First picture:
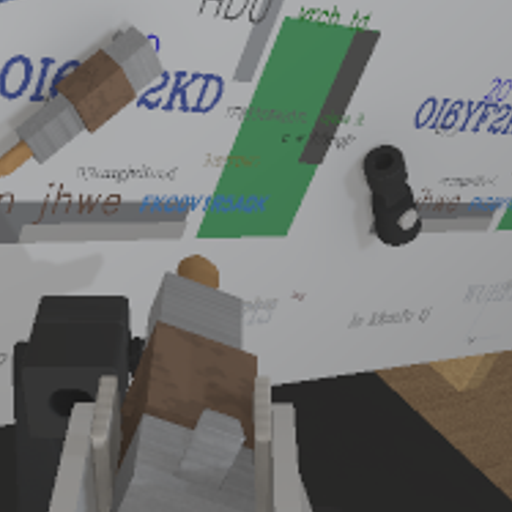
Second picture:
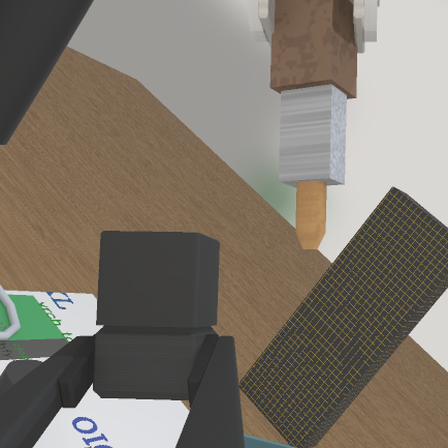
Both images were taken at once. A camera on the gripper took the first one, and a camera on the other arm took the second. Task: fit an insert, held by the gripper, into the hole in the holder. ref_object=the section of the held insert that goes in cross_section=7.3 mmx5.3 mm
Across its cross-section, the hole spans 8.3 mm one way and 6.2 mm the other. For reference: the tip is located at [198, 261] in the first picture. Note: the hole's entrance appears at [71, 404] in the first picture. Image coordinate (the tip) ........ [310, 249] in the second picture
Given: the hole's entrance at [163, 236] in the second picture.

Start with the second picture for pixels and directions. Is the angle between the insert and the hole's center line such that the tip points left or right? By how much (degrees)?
0 deg
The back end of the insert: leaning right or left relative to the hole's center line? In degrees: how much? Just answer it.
0 deg
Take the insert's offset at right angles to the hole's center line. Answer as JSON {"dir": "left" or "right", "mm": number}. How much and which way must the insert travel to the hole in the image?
{"dir": "left", "mm": 30.4}
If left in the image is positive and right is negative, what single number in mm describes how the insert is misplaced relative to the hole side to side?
-30.4 mm
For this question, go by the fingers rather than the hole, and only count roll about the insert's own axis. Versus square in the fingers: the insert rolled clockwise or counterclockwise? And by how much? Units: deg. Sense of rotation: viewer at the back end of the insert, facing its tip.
22 deg clockwise
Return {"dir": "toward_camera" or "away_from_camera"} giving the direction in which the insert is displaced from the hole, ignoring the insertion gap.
{"dir": "away_from_camera"}
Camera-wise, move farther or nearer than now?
Nearer
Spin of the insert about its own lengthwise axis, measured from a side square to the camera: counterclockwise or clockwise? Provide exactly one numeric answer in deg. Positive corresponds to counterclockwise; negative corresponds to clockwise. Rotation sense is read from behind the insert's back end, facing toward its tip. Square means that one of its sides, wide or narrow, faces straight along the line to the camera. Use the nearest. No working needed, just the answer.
-28
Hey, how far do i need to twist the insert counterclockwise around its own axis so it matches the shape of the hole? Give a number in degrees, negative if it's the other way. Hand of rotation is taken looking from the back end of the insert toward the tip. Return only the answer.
22
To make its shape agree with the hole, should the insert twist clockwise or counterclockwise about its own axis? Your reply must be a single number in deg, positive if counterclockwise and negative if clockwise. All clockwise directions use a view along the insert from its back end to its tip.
22
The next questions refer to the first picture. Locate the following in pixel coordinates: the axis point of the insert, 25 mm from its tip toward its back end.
[193, 334]
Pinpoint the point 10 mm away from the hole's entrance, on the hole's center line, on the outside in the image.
[64, 434]
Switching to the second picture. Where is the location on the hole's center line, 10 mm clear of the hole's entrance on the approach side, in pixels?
[165, 183]
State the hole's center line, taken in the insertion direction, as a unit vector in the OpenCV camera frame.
[-0.02, 1.00, -0.08]
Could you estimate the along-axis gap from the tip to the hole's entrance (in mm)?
0.5
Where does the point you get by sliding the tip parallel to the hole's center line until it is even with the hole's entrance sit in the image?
[310, 251]
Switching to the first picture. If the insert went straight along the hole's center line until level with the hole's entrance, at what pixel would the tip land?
[198, 260]
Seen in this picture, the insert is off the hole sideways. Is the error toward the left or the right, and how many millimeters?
Toward the right, 19.0 mm
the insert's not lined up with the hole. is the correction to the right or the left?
to the left
